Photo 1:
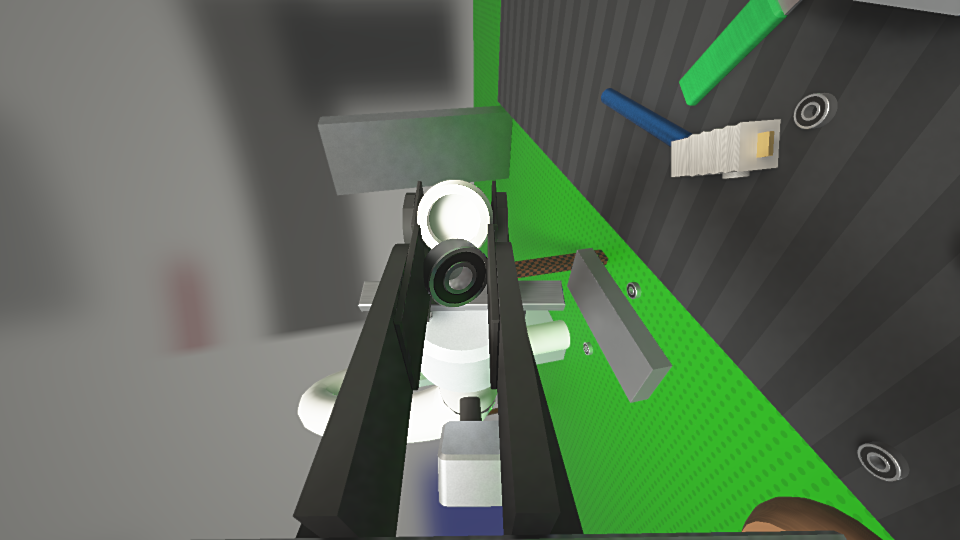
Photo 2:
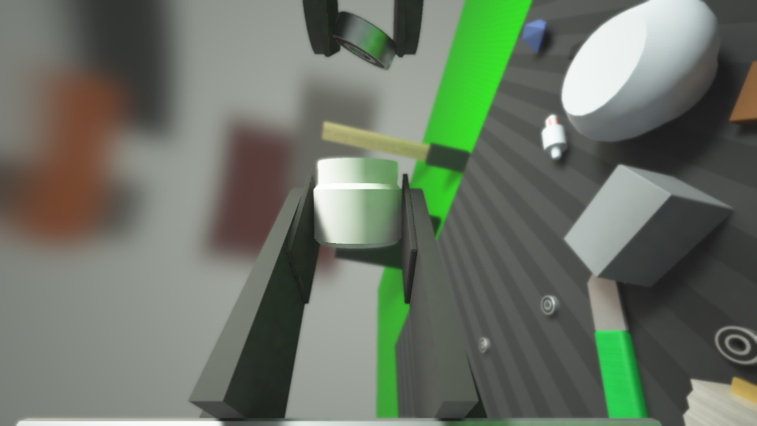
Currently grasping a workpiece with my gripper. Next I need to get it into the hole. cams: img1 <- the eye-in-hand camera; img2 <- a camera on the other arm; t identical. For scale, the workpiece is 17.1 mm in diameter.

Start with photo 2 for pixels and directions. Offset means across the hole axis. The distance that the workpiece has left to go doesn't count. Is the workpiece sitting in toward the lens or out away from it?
in

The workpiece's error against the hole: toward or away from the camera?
Toward

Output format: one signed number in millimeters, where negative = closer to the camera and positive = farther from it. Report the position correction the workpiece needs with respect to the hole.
10

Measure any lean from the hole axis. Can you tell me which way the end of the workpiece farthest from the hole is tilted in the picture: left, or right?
Right

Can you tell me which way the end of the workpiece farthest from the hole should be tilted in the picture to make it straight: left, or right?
Left

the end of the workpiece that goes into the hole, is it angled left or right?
left

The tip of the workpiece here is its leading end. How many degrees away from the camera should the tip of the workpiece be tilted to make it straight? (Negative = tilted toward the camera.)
-17°

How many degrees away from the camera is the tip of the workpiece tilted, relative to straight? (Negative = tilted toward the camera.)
17°
